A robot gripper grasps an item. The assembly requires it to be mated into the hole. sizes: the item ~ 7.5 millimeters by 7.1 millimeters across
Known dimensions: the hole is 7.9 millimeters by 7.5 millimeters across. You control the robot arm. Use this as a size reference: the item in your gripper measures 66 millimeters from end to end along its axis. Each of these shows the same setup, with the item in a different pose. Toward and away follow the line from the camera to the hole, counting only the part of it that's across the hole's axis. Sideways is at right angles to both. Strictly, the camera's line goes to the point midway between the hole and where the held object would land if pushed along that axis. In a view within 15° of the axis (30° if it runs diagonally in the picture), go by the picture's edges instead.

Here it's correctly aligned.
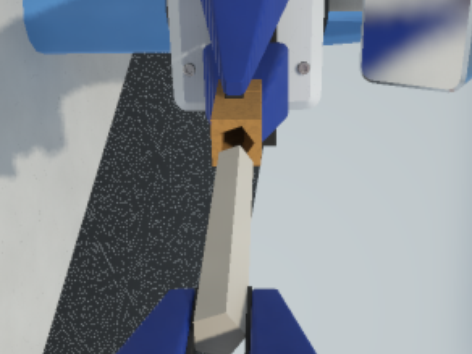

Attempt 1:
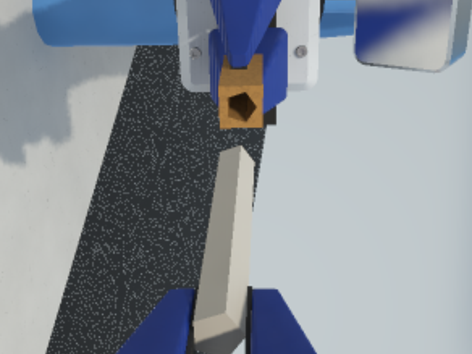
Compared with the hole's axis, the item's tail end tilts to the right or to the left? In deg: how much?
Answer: 0 degrees
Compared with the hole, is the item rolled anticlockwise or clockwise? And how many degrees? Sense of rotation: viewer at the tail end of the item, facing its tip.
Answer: 0 degrees
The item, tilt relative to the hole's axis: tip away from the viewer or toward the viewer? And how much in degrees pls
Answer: 0 degrees
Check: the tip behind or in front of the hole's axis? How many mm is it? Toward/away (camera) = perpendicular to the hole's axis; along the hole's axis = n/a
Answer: 0 mm
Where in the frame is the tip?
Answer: x=235, y=162
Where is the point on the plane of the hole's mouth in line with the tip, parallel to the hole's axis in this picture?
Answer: x=240, y=107
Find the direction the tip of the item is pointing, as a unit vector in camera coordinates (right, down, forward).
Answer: [0.03, -0.52, 0.85]

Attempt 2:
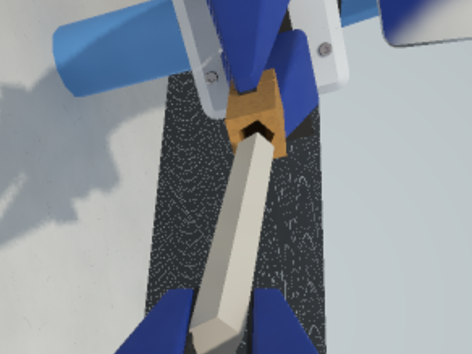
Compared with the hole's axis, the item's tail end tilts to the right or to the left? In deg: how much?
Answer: left, 4 degrees
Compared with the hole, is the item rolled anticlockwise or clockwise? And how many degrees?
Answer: clockwise, 1 degree
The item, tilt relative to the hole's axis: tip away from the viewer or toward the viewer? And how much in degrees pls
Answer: toward, 3 degrees
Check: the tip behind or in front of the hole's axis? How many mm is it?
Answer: 0 mm
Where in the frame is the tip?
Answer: x=255, y=150
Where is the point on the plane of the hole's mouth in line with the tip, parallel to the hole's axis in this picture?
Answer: x=256, y=138
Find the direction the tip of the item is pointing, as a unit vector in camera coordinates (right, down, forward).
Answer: [0.10, -0.56, 0.82]

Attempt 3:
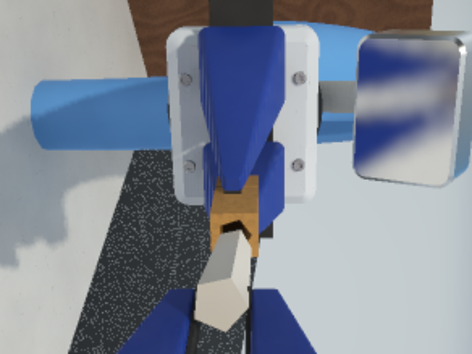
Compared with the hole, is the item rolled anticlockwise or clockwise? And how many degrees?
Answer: clockwise, 6 degrees
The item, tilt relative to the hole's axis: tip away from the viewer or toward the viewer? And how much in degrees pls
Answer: away, 13 degrees
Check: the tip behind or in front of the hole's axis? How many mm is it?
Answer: in front, 1 mm
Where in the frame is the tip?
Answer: x=233, y=246
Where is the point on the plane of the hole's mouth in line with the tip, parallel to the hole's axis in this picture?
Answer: x=235, y=230
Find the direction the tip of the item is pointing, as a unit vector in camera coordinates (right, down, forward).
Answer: [0.02, -0.20, 0.98]

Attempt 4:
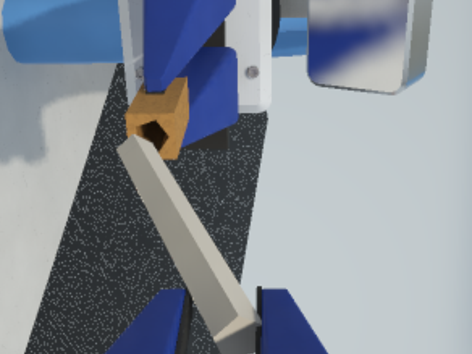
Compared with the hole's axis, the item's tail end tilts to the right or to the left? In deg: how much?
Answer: right, 20 degrees
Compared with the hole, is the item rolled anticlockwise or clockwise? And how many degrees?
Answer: anticlockwise, 19 degrees
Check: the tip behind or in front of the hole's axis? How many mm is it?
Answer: in front, 3 mm
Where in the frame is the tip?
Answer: x=135, y=151
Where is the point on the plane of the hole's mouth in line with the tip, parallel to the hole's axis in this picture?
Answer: x=148, y=122
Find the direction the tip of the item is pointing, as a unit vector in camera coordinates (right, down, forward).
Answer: [-0.32, -0.55, 0.77]

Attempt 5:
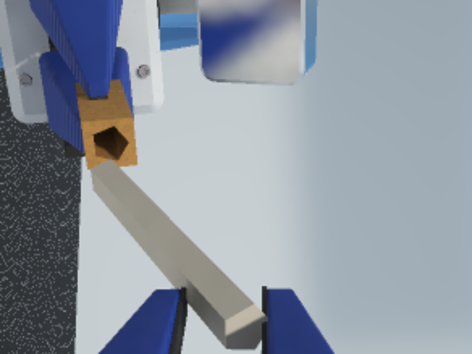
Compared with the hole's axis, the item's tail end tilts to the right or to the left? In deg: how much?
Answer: right, 13 degrees
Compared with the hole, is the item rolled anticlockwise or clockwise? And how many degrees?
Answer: 0 degrees
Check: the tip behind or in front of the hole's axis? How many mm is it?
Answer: behind, 3 mm
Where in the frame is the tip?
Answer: x=107, y=177
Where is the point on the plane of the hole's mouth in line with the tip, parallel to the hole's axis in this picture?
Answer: x=102, y=157
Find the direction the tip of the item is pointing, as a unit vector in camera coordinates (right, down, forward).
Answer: [-0.43, -0.45, 0.78]
